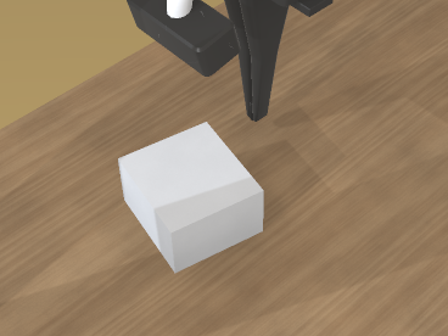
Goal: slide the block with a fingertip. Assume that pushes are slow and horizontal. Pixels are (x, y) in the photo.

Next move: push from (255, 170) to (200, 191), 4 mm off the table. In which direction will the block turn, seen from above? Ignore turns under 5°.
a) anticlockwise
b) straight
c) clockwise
a
